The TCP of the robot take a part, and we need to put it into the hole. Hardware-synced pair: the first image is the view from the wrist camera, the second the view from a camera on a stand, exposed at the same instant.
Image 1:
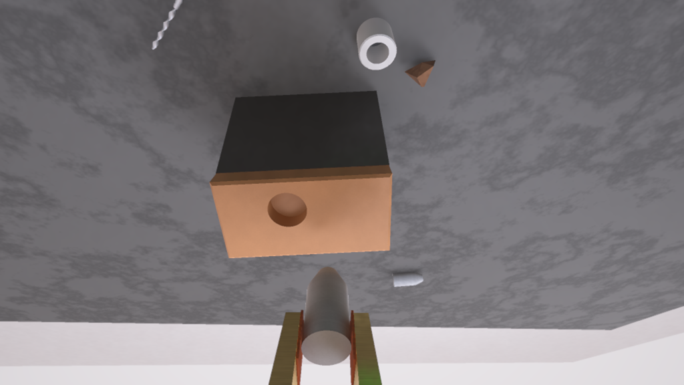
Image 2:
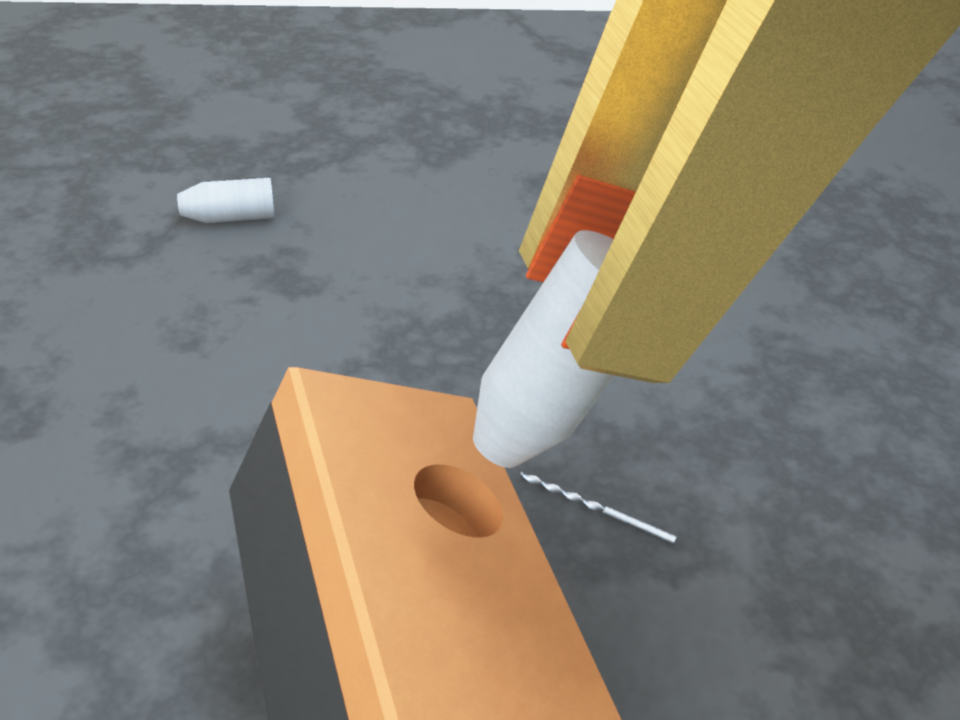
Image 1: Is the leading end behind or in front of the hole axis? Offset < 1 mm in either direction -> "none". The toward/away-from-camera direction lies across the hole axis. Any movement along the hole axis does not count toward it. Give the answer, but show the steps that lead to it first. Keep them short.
Image 1: leading end at (327,274), hole at (287,210)
Image 2: leading end at (496,448), hole at (459,499)
Let g be the gap along the axis, d the offset away from image 1's camera, and s the offset to the right in image 1
s ≈ 25.8 mm
In image 1 it looks 27.0 mm out along the axis: 0.52 g + 0.84 d - 0.11 s = 27.0
In image 2 it looks 11.8 mm out along the axis: 0.81 g - 0.28 d - 0.51 s = 11.8
Solving: g = 35.5 mm, d = 13.5 mm
Final answer: behind

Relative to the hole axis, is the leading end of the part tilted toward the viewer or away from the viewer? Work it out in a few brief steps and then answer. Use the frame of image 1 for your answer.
If it were straight, the part would be seen about 42° from end-on
It's seen about 39° from end-on
Its rear end leans 42 - 39 = 3° toward the viewer, so its leading end points away from the viewer
Final answer: away

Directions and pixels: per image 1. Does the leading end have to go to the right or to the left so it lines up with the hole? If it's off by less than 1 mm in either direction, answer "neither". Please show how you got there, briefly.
Leading end at (327,274), hole at (287,210)
Gap along the axis ≈ 35.5 mm
Pushed straight in, it lands at (328,234)
Its miss has a component of 43.9 px to the right
Scale that way ≈ 1.71 px/mm
Offset = 43.9 / 1.71 = 25.7 mm
Final answer: left
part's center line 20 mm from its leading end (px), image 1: (327,304)
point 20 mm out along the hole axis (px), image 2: (498,437)
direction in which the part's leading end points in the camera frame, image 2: [-0.48, 0.75, 0.45]
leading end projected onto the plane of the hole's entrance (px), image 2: (417,573)

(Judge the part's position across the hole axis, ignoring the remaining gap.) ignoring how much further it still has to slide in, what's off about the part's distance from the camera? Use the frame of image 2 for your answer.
it's too close

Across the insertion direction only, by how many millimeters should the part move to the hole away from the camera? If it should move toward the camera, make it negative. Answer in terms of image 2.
+29.0 mm
